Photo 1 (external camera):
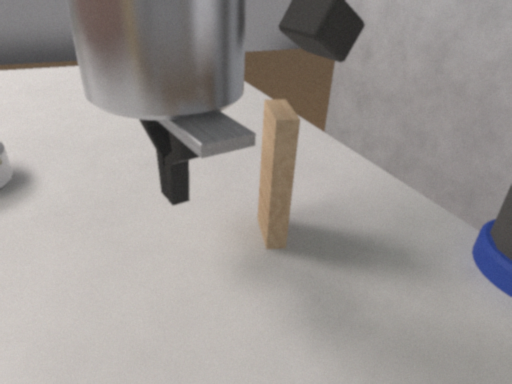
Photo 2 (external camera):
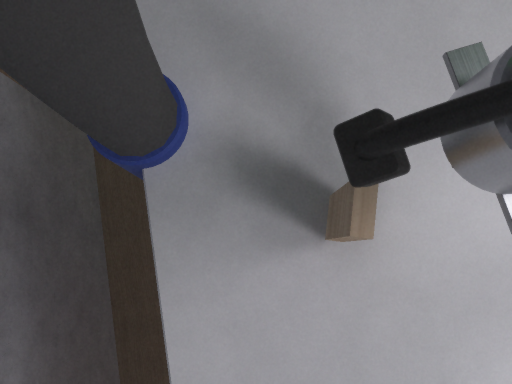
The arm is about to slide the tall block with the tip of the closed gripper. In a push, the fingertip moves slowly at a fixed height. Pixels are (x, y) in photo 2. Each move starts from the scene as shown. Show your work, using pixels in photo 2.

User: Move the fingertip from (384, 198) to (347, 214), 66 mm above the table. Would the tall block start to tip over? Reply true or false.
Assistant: Center of mass: (348, 213)
The push is 66 mm up, and the edge of the base is 9 mm past the center of mass.
Tipping takes table friction over about 0.1, and most tables have more.
Answer: true

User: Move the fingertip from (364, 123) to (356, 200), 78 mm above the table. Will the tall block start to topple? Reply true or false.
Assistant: Center of mass: (348, 213)
The push is 78 mm up, and the edge of the base is 20 mm past the center of mass.
Tipping takes table friction over about 0.3, and most tables have more.
Answer: true
